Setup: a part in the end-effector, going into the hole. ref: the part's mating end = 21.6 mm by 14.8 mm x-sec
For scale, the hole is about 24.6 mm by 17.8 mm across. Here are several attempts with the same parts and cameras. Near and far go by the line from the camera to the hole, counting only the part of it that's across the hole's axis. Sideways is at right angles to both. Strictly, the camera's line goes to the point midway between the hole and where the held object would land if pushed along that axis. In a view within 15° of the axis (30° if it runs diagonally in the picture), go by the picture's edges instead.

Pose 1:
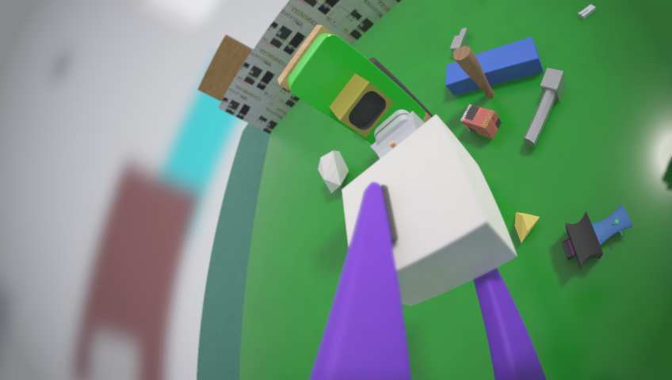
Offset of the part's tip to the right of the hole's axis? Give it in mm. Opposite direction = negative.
2

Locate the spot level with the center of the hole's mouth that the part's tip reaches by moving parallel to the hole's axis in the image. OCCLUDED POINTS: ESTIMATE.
(371, 106)

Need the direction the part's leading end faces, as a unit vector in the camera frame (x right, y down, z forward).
[-0.02, -0.71, 0.70]

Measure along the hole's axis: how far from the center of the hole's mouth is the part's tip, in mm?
32 mm

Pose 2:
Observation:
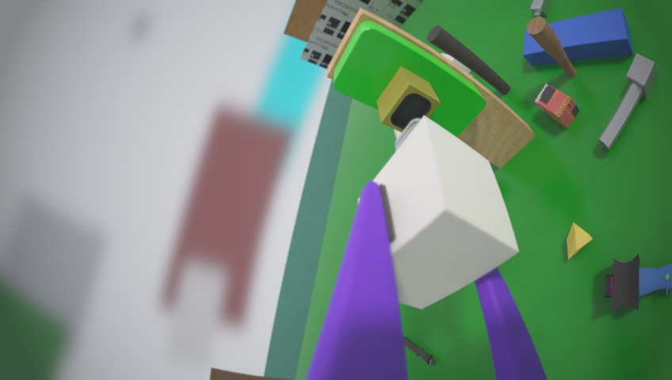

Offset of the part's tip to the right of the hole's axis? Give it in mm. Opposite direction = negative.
-2

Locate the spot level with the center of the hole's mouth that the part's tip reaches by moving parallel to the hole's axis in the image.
(407, 116)

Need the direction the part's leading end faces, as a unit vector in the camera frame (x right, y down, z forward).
[0.16, -0.65, 0.74]

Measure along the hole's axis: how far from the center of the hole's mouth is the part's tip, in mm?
19 mm

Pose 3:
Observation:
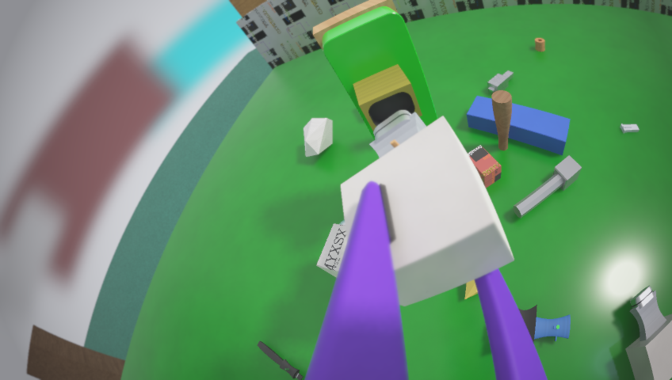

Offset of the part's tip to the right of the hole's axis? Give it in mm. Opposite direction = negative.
-2

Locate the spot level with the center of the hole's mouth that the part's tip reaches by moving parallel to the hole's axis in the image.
(389, 114)

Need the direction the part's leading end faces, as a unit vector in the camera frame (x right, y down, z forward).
[-0.02, -0.71, 0.70]

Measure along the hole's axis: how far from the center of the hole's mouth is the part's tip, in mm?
12 mm

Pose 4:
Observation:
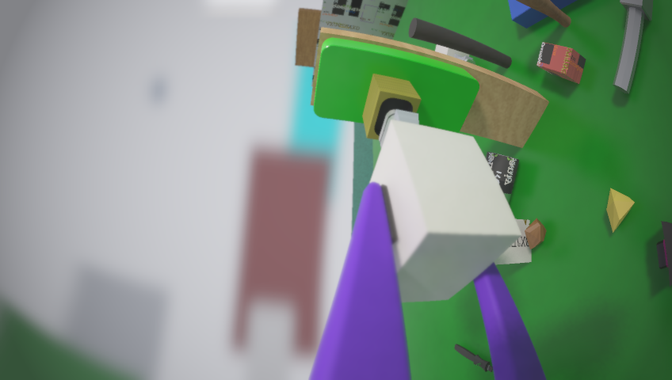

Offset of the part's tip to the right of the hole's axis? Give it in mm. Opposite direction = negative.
0

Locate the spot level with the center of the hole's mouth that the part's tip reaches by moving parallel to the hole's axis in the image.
(392, 120)

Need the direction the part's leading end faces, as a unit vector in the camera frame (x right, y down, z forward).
[-0.02, -0.71, 0.70]

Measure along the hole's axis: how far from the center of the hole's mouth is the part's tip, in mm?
8 mm

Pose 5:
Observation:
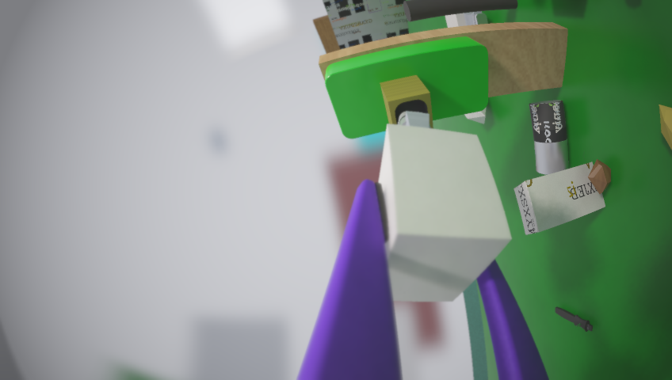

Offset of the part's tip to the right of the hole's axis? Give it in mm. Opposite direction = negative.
-3

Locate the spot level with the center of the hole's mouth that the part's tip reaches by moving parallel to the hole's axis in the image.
(407, 121)

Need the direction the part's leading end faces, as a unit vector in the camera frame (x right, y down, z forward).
[0.12, -0.72, 0.69]

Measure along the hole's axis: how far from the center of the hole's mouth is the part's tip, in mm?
7 mm

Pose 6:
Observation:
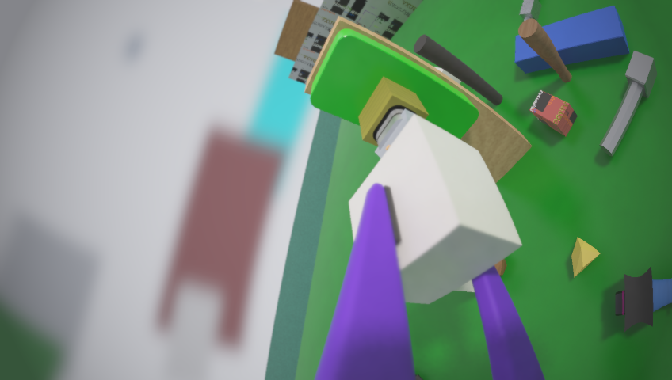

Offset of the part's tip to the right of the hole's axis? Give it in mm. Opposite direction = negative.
0

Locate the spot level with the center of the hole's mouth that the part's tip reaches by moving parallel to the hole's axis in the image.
(395, 127)

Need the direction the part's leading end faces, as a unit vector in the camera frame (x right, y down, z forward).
[-0.02, -0.71, 0.70]

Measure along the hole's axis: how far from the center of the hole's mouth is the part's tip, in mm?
0 mm

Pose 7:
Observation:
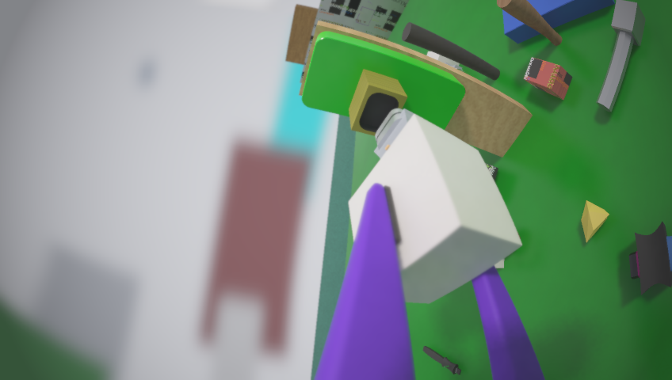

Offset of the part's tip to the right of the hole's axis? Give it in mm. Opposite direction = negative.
6

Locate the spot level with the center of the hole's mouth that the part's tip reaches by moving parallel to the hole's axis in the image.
(389, 113)

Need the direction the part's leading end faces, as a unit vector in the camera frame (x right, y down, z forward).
[-0.02, -0.72, 0.69]

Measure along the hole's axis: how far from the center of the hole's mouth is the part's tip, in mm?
14 mm

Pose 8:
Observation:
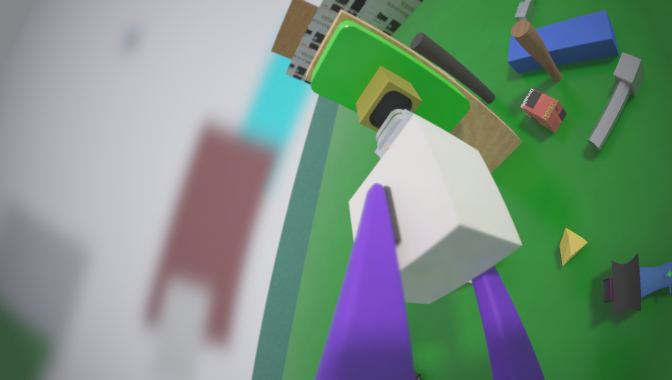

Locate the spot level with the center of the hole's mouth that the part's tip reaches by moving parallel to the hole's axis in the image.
(391, 115)

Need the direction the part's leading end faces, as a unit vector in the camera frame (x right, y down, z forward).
[-0.02, -0.71, 0.70]

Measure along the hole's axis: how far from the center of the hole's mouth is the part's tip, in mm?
13 mm
